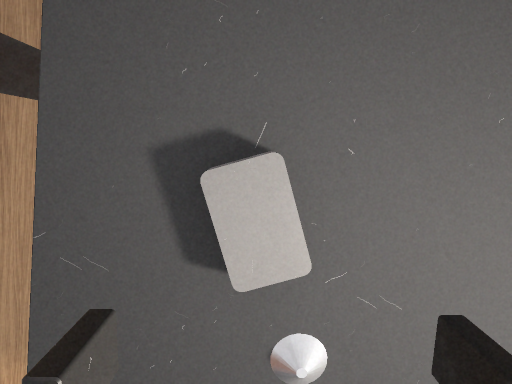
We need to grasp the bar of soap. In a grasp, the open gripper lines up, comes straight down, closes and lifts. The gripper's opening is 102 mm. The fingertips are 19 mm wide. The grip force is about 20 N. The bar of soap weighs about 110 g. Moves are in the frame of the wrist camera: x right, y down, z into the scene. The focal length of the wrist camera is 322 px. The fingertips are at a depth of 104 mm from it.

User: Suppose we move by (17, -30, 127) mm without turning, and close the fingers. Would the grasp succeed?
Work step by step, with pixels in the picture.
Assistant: Open fingertips: (217, 215) and (359, 218)
Their height above the table: 14 mm
Way in: a finger hits the bar of soap at (213, 204).
Answer: No.

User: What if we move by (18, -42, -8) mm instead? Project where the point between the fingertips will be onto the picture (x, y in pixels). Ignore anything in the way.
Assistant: (340, 213)

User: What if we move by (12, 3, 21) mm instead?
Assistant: (305, 324)
